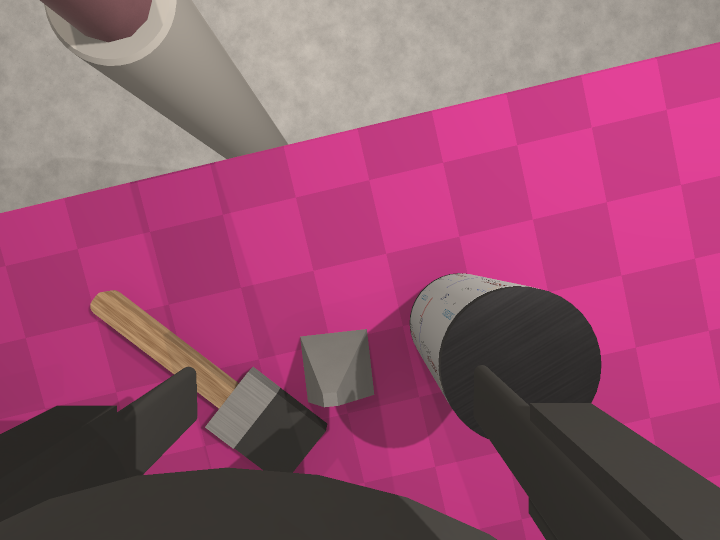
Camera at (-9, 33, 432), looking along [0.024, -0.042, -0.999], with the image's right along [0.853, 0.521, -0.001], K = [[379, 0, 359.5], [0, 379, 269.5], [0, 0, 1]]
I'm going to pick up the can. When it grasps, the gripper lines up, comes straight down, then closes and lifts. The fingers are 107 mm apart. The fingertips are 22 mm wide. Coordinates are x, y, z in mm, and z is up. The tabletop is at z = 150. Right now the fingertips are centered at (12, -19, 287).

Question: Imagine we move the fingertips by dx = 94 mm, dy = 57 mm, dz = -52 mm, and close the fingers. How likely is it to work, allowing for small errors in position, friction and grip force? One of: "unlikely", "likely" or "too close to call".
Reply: unlikely

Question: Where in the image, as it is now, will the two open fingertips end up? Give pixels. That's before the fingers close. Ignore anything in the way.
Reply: (450, 357) and (653, 356)
